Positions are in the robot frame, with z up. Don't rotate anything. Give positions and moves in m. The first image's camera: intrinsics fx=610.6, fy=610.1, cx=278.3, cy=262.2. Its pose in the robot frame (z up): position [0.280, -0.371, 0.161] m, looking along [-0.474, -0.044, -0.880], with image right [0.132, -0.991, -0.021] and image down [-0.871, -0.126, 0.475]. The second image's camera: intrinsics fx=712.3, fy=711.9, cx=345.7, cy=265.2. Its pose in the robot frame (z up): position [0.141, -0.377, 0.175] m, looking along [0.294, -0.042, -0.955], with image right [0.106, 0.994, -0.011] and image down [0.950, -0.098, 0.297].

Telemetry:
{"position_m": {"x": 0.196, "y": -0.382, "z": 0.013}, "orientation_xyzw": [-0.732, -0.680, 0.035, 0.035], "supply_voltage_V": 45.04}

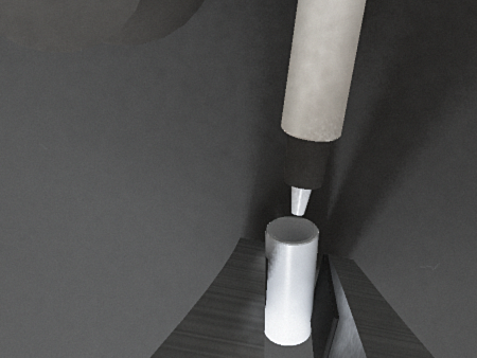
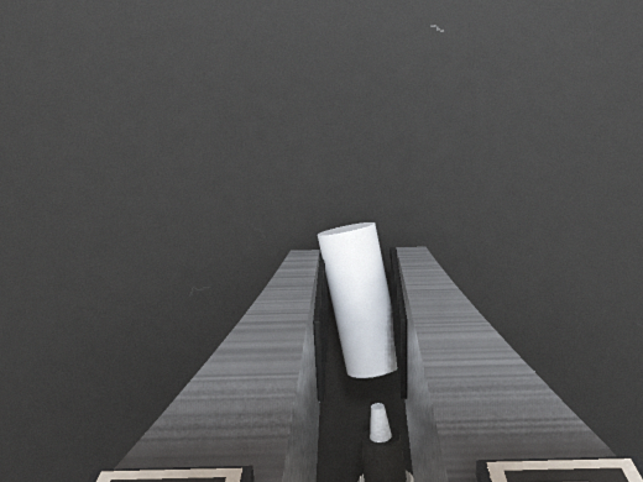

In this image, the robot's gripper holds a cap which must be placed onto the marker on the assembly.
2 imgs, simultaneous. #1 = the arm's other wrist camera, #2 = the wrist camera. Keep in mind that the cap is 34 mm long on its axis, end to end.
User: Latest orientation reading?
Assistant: [-0.732, -0.680, 0.035, 0.035]

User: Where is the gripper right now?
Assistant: {"x": 0.196, "y": -0.382, "z": 0.013}
